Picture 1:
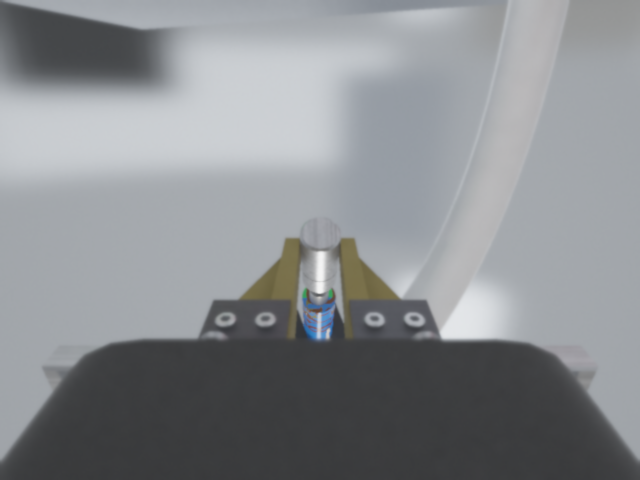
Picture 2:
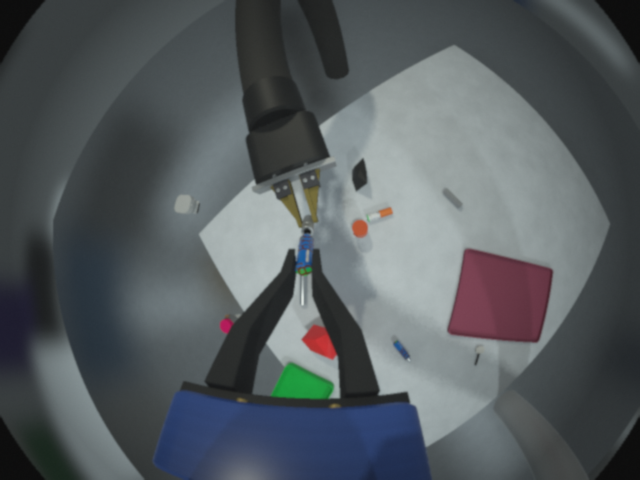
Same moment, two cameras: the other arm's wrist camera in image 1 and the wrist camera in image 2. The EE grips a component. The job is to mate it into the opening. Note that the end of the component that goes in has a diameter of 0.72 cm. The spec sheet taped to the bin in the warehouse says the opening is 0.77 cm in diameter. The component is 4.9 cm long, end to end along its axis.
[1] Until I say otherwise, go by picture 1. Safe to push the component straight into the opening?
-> Yes. It's lined up and straight, so slide it straight in.
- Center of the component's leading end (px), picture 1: [319, 288]
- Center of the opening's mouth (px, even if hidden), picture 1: [319, 277]
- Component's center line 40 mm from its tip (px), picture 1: [318, 325]
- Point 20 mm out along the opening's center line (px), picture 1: [318, 300]
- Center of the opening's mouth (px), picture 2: [307, 231]
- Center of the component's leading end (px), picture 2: [307, 236]
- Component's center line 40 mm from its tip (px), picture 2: [304, 261]
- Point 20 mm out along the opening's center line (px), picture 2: [306, 242]
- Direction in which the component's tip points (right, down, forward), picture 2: [0.00, -0.48, 0.88]
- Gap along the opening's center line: 9.7 mm
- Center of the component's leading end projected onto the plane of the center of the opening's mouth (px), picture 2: [307, 232]
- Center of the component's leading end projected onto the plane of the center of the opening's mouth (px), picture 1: [319, 277]
